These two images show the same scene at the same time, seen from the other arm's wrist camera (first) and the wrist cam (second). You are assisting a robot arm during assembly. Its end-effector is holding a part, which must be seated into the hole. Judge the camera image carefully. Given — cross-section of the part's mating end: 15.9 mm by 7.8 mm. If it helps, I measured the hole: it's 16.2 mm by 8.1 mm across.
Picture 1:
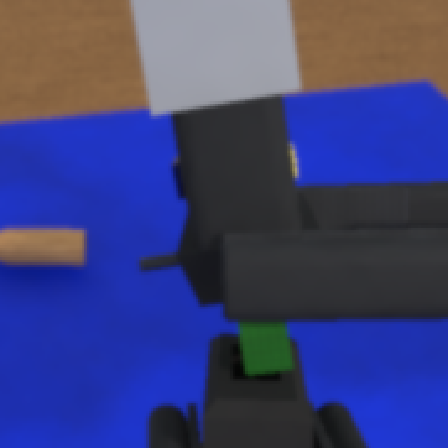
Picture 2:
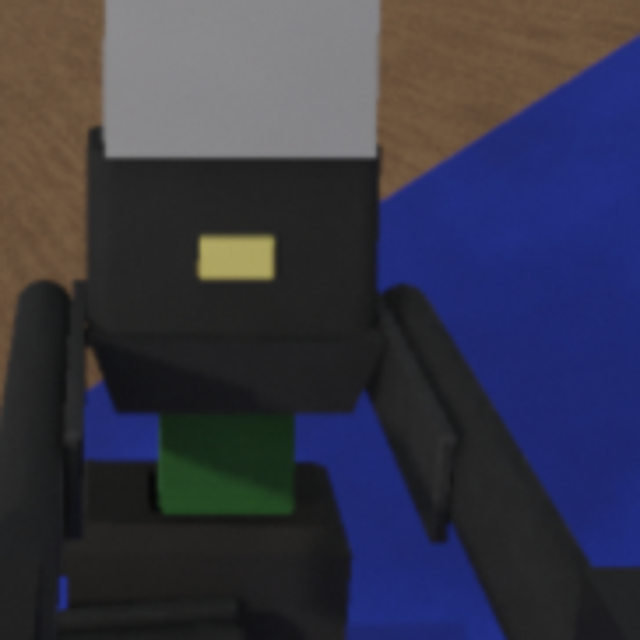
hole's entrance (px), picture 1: (254, 361)
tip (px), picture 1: (267, 355)
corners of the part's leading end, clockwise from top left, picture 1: (246, 342), (286, 336), (292, 369), (247, 375)
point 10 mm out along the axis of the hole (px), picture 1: (255, 305)
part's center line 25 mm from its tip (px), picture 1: (245, 215)
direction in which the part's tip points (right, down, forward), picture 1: [0.18, 0.97, 0.19]
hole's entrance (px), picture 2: (212, 491)
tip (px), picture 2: (223, 497)
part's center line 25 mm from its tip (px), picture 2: (226, 300)
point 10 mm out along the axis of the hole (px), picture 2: (216, 421)
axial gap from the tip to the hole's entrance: 0.8 mm
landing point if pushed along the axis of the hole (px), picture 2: (223, 503)
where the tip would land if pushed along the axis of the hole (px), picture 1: (267, 359)
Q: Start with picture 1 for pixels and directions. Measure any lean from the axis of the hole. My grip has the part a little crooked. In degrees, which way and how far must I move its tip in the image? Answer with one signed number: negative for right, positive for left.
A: 9°
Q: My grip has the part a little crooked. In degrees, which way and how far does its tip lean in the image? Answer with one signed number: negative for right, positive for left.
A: -9°
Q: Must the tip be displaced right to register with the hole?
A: no
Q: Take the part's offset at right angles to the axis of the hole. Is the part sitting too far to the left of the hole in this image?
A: No
